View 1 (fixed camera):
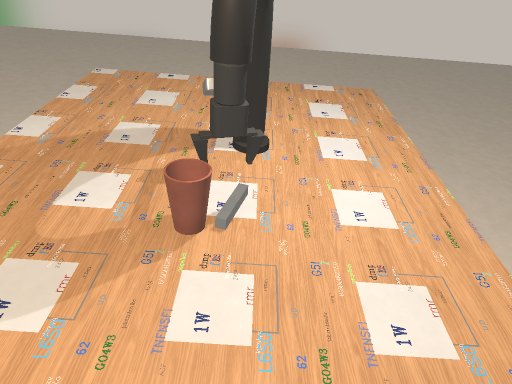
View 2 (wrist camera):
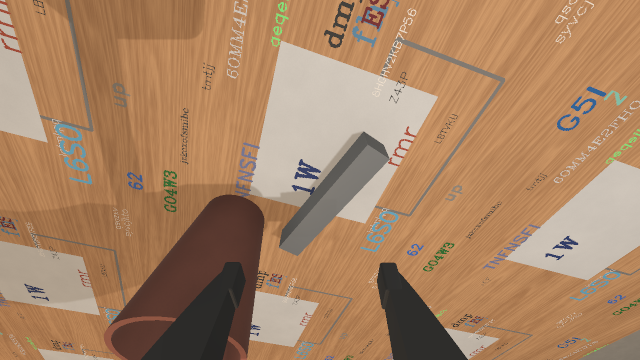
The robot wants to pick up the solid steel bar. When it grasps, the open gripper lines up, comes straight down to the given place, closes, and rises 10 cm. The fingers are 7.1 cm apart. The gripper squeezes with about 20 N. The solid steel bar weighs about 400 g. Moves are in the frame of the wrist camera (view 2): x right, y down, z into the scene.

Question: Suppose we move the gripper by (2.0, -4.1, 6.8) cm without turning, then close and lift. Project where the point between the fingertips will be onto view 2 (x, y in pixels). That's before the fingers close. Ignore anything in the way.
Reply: (339, 189)

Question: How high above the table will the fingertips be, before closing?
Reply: 0.9 cm

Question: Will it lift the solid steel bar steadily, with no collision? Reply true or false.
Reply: true

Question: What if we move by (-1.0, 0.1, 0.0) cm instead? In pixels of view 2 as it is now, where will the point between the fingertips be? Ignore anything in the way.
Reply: (291, 273)

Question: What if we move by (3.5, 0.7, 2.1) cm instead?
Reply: (368, 271)
